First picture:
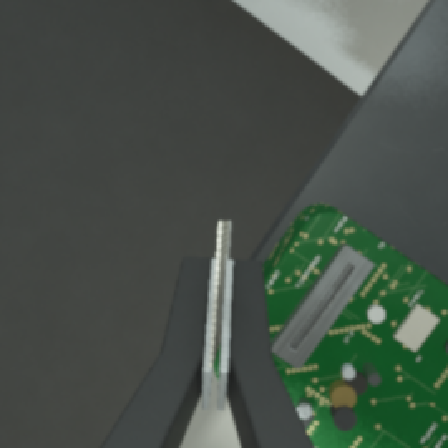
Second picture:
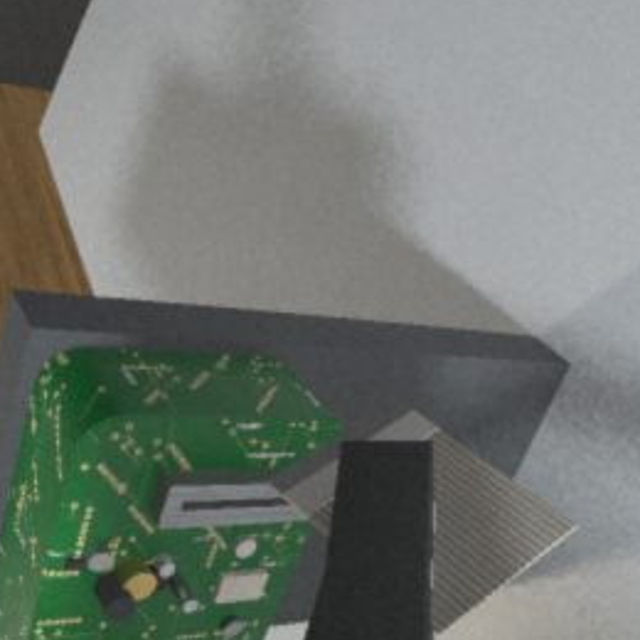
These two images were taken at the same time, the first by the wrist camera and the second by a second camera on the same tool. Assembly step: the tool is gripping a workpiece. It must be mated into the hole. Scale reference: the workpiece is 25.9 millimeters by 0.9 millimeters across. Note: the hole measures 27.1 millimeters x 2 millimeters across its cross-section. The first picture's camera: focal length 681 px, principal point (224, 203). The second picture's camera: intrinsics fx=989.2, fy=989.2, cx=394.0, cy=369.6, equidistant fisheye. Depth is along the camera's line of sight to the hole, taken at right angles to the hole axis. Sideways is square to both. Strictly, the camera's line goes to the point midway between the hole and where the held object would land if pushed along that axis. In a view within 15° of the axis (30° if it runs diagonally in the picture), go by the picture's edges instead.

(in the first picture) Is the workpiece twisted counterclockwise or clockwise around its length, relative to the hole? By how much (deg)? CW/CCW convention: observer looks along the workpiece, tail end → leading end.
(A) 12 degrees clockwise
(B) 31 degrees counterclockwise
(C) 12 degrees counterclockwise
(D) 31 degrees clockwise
B
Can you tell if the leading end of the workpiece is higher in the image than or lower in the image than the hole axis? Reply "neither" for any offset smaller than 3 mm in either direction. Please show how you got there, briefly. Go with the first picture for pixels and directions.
Leading end at (226, 275), hole at (322, 308)
Gap along the axis ≈ 18.9 mm
Pushed straight in, it lands at (228, 260)
Its miss has a component of 47.1 px up in the image
Scale that way ≈ 3.76 px/mm
Offset = 47.1 / 3.76 = 12.5 mm
=> higher
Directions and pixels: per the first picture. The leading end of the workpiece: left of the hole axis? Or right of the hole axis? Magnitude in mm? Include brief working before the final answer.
Leading end at (226, 275), hole at (322, 308)
Gap along the axis ≈ 18.9 mm
Pushed straight in, it lands at (228, 260)
Its miss has a component of 94.3 px left
Scale that way ≈ 3.84 px/mm
Offset = 94.3 / 3.84 = 24.6 mm
=> left, 24.6 mm
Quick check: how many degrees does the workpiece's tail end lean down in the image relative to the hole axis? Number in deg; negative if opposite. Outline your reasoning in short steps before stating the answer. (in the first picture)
Leading end at (226, 275)
30 mm back along its center line: (218, 289)
If it were straight, that would be at (222, 310)
The difference has a component of 20.2 px up in the image
At about 5.17 px/mm, that's 20.2 / 5.17 = 3.9 mm
Its tail end leans asin(3.9 / 30) = 7° that way, so its leading end points down in the image
=> -7
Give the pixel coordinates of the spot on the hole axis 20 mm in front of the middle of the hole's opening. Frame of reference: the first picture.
(331, 330)
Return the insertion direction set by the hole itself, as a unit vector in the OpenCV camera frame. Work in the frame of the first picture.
[0.03, -0.11, 0.99]
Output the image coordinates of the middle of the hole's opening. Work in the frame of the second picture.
(246, 504)
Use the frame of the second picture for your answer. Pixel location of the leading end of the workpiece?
(334, 440)
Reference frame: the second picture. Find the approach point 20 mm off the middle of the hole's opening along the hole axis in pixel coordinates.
(299, 575)
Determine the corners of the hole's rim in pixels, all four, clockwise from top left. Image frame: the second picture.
(183, 502), (308, 497), (304, 505), (180, 511)
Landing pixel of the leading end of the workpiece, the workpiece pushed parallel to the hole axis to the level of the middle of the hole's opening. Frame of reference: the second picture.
(278, 376)
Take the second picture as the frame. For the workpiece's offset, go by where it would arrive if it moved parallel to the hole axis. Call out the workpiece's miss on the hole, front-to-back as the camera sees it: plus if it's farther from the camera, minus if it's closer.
-20.5 mm
